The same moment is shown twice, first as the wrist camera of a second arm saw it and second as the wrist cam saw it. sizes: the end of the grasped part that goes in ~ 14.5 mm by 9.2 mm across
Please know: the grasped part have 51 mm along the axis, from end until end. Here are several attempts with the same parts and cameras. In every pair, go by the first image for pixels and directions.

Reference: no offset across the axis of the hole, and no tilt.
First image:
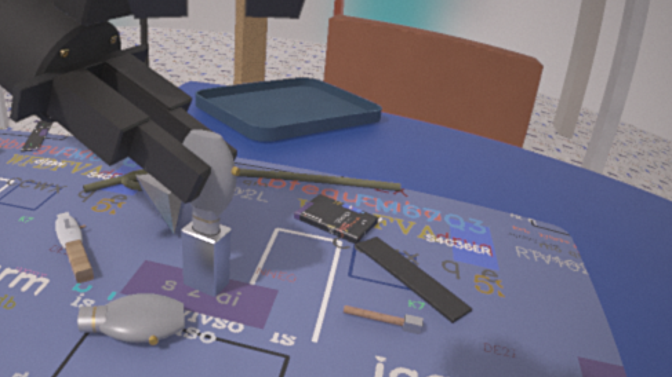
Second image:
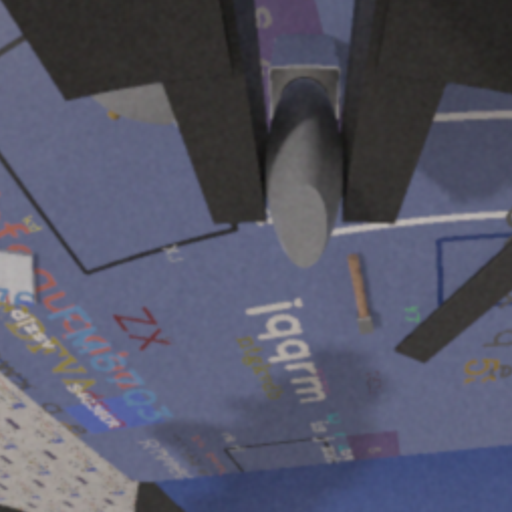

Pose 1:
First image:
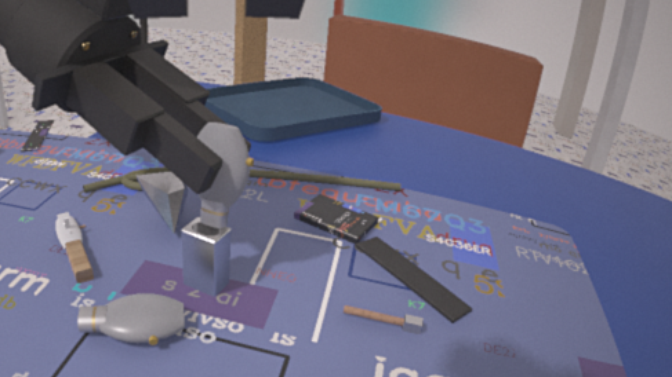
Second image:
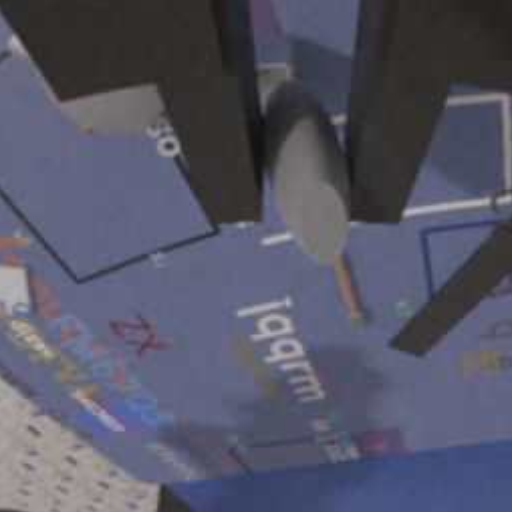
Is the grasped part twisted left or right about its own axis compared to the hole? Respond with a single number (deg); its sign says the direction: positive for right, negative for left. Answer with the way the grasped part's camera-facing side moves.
3
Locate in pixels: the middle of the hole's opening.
(206, 228)
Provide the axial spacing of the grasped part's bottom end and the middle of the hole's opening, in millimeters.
0.8 mm
